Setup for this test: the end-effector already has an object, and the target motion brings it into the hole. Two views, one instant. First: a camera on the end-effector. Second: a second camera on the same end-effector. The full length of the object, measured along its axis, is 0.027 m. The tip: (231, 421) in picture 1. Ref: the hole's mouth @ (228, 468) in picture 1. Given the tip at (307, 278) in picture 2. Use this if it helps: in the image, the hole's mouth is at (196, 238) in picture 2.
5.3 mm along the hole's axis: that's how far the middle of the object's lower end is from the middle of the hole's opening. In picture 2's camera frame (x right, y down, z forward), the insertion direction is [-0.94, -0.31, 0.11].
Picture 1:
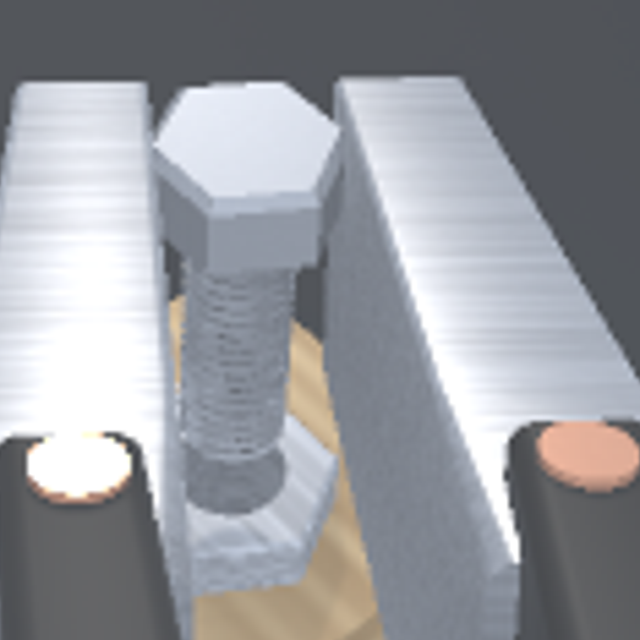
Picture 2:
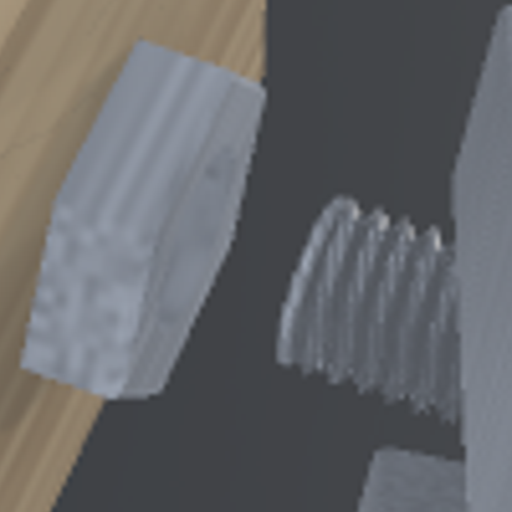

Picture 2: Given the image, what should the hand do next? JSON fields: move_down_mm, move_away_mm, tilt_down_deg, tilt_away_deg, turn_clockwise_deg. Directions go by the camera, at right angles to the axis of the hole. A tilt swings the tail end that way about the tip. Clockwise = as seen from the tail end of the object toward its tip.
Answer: {"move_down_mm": 0.0, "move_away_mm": 0.1, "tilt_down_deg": 0, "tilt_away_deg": 0, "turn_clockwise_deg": 0}

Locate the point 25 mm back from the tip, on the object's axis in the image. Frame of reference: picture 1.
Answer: (246, 164)

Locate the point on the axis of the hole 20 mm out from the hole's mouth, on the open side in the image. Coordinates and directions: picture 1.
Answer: (239, 274)

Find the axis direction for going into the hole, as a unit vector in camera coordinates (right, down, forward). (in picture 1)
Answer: [-0.03, 0.83, 0.56]

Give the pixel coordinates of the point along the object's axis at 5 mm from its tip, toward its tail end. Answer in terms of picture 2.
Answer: (414, 315)

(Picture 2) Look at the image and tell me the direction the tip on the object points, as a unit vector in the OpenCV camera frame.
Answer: [-0.94, -0.31, 0.11]

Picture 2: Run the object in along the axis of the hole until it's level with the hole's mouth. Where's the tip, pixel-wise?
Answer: (195, 239)

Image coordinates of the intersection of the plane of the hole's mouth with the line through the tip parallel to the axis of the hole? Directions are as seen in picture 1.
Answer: (228, 469)
